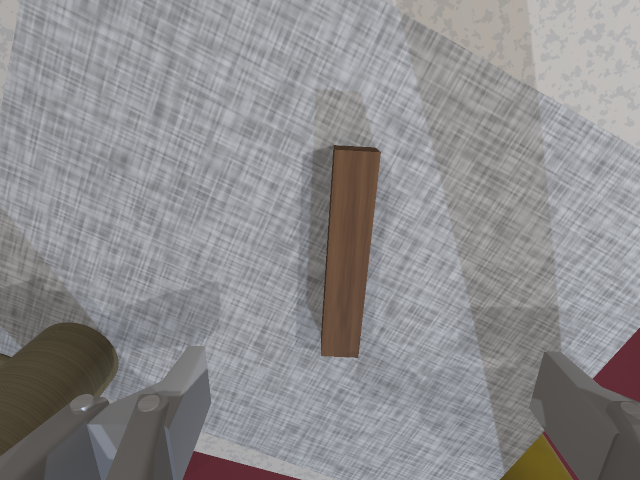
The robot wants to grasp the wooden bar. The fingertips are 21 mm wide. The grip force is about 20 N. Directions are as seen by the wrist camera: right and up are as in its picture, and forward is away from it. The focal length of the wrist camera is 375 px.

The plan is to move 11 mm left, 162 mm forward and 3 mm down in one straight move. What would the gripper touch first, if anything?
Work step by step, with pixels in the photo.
Path of the gripper's tip: (372, 378) to (326, 301)
Height above the table: 159 mm to 8 mm
Nothing is in the way.
Answer: Nothing

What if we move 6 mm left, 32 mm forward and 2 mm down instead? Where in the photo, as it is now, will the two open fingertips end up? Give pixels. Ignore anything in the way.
(217, 351) and (472, 355)

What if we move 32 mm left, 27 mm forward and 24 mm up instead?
(144, 285) and (409, 289)

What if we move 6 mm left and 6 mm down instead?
(188, 394) and (516, 399)

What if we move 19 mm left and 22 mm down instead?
(145, 449) and (473, 453)
